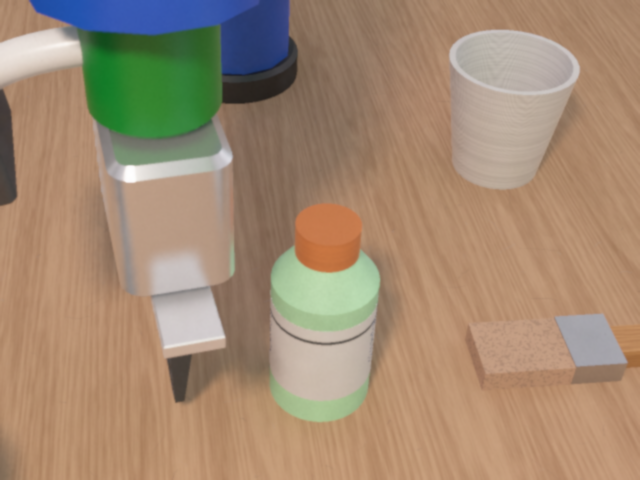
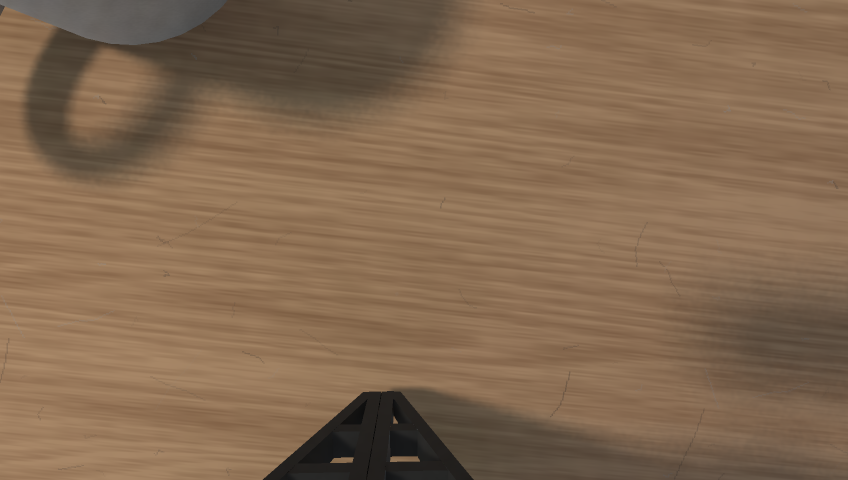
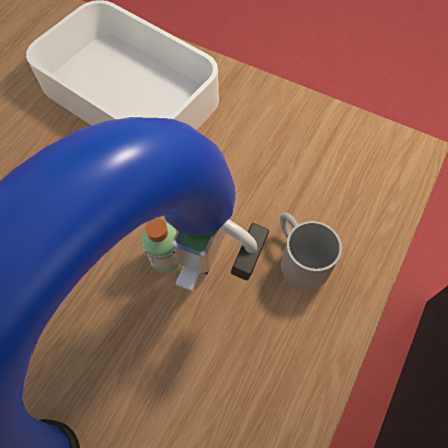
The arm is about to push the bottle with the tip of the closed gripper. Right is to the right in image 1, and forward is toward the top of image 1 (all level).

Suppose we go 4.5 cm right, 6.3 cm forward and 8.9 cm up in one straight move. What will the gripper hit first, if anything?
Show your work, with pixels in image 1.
Path of the gripper's tip: [178, 394] to [283, 161]
Height above the table: 1.0 cm to 9.9 cm
Nothing is in the way.
Answer: Nothing
